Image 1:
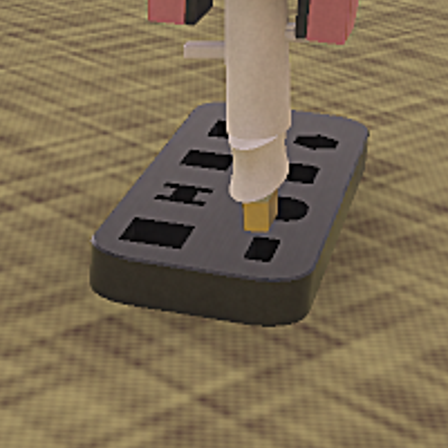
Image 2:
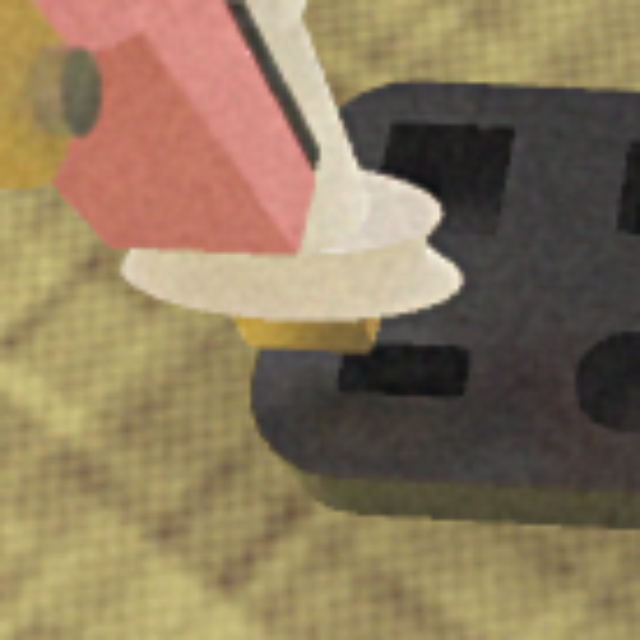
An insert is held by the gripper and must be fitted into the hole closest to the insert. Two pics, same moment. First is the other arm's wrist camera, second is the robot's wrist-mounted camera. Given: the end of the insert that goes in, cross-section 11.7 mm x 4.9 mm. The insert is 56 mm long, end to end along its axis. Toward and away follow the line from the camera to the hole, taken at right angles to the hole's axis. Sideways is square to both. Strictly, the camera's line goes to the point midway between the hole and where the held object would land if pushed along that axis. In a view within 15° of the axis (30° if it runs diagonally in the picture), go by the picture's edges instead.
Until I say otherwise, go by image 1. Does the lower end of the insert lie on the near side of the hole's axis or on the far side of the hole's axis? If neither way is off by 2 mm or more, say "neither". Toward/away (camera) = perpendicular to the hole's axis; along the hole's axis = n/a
near side

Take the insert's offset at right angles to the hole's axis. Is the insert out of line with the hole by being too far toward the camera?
Yes

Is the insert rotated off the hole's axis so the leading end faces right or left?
right

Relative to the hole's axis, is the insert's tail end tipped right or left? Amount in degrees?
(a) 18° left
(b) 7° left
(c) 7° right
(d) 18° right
b

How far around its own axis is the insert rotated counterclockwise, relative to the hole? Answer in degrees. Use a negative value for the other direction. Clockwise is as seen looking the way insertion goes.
0

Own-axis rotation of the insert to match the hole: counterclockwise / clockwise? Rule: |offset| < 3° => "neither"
neither

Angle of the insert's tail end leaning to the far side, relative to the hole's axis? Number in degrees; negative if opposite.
2
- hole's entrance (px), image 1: (262, 249)
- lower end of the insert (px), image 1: (260, 221)
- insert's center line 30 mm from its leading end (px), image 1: (257, 64)
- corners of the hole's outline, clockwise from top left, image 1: (254, 235), (281, 239), (270, 262), (242, 258)
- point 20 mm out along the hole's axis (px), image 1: (272, 151)
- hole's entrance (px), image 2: (404, 369)
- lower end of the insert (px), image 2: (314, 328)
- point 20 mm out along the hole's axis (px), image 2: (350, 269)
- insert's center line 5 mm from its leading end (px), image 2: (301, 297)
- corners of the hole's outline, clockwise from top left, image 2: (345, 340), (473, 347), (463, 398), (334, 392)
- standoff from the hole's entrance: 8.2 mm
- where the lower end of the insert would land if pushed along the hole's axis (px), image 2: (338, 367)
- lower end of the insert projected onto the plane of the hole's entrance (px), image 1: (256, 260)

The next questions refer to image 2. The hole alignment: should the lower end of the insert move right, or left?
right

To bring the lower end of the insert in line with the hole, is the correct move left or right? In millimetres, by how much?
right, 5.1 mm

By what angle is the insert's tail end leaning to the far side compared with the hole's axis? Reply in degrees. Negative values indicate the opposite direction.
5

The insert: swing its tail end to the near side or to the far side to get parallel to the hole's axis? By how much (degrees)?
near side, 5°
